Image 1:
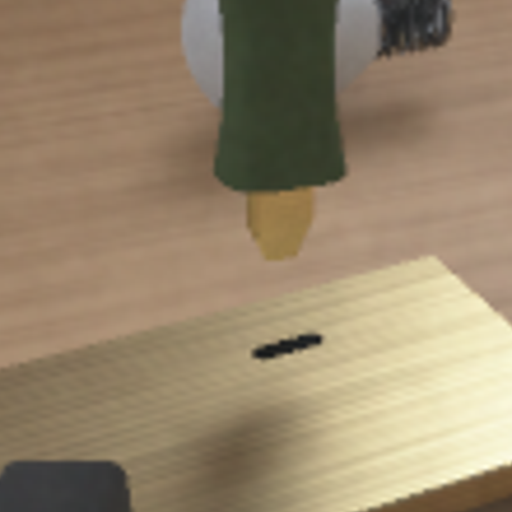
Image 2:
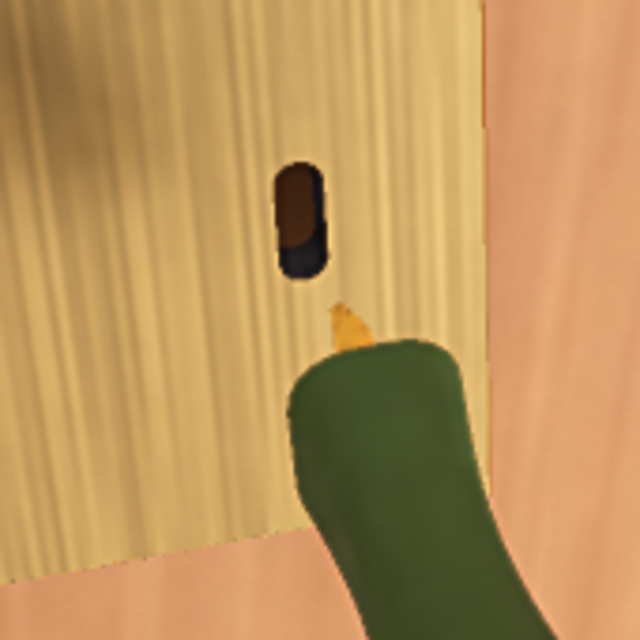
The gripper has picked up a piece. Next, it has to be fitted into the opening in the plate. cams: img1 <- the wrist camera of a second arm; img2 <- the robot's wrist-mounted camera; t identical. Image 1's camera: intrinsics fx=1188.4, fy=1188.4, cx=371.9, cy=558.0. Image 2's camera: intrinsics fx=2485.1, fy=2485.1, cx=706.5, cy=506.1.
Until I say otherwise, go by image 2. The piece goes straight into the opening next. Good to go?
No. Tilt the piece's tail end 5.5° closer to the camera, pivoting on its tip. Turn it 2.9° clockwise, as seen from its tail end. Then push it straight in.
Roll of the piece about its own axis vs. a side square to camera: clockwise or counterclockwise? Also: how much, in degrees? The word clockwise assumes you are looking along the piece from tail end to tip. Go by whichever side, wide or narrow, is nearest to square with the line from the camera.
10.2° clockwise
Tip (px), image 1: (280, 257)
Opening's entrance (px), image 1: (288, 346)
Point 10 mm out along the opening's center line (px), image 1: (280, 281)
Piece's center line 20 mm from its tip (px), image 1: (279, 103)
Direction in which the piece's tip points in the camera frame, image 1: [-0.04, 0.78, 0.63]
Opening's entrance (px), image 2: (301, 222)
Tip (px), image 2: (340, 325)
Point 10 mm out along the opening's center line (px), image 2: (331, 295)
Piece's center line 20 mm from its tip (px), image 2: (408, 519)
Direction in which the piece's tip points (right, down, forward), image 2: [-0.32, -0.69, 0.65]
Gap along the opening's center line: 13.4 mm
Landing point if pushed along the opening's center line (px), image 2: (299, 226)
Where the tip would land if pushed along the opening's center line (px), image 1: (290, 346)
